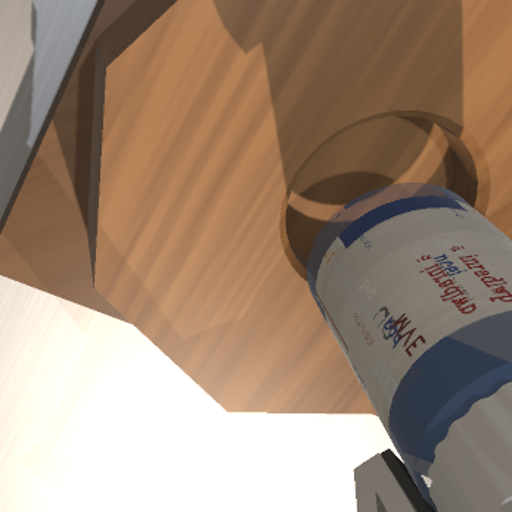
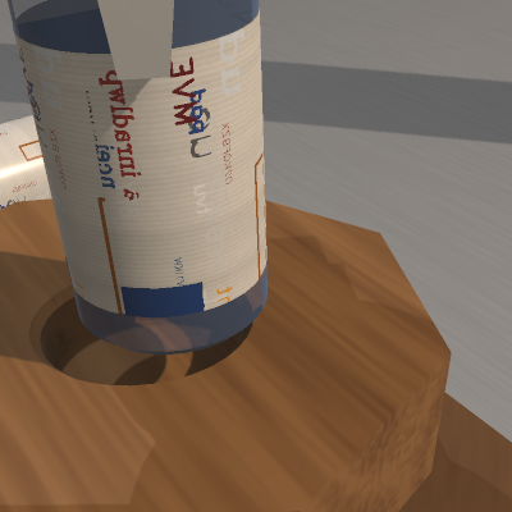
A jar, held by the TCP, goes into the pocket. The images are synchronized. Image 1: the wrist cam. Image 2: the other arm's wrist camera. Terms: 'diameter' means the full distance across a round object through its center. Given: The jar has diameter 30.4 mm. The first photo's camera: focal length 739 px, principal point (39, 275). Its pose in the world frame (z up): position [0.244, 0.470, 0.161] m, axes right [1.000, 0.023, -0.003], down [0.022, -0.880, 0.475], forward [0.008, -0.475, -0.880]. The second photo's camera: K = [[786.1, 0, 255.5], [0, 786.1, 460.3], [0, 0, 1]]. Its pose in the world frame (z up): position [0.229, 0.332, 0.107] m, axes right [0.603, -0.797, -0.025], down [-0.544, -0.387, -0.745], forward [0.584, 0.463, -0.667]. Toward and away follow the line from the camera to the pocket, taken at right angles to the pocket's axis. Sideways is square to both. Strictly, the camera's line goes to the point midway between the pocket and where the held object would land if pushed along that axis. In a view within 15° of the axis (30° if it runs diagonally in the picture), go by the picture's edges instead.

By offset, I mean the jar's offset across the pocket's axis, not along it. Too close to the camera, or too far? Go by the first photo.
Too far.
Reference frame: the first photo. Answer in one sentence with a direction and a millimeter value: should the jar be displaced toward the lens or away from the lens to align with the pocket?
It should be displaced 5 mm toward the lens.
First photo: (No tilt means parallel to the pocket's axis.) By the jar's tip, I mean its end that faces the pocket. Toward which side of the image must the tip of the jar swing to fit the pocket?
Left
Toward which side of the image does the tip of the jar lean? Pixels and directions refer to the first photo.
Right
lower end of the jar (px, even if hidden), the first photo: (389, 255)
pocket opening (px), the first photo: (383, 211)
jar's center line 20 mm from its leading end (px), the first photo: (436, 314)
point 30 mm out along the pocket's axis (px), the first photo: (466, 291)
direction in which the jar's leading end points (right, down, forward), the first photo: [0.04, -0.49, 0.87]
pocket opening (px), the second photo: (142, 319)
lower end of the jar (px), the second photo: (174, 305)
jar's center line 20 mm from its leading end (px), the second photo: (159, 187)
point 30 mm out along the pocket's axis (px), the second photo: (116, 138)
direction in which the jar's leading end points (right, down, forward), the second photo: [0.04, 0.72, 0.70]
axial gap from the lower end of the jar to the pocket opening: 4 mm
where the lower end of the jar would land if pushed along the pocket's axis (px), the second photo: (176, 329)
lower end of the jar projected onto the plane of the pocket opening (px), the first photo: (379, 245)
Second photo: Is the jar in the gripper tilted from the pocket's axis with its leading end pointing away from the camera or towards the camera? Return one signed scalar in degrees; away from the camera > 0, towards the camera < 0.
2
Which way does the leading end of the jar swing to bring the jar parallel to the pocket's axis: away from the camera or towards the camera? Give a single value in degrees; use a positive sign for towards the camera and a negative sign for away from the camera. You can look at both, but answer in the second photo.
2
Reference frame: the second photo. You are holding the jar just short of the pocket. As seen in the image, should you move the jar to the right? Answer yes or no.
No
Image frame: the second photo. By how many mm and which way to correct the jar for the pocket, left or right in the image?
5 mm left
